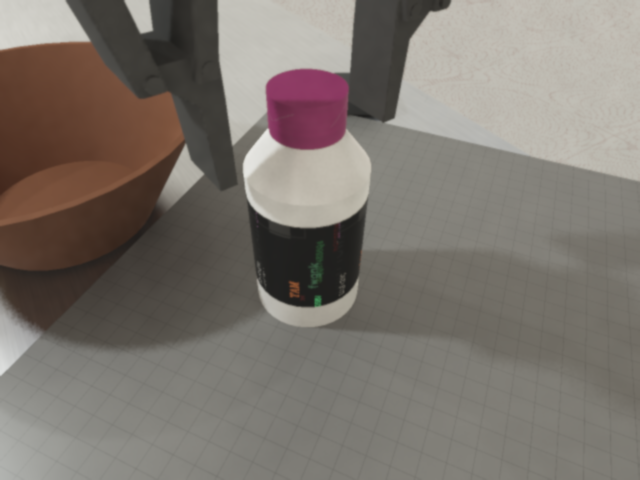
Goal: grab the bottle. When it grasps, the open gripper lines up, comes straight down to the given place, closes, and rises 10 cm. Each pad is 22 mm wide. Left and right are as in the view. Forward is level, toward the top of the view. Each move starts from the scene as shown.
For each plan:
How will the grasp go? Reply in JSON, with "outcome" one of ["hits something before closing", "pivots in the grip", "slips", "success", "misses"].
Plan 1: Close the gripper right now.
{"outcome": "success"}
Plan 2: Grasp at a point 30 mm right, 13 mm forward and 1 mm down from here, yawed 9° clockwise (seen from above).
{"outcome": "hits something before closing"}
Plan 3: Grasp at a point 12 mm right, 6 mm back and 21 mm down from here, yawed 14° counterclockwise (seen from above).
{"outcome": "success"}
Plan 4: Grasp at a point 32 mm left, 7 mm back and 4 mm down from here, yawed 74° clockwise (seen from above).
{"outcome": "hits something before closing"}
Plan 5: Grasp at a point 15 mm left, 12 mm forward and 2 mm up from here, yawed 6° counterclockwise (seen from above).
{"outcome": "slips"}
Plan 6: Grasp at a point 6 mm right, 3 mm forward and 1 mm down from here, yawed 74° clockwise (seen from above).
{"outcome": "success"}
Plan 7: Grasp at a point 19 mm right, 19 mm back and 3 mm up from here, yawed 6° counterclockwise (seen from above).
{"outcome": "slips"}
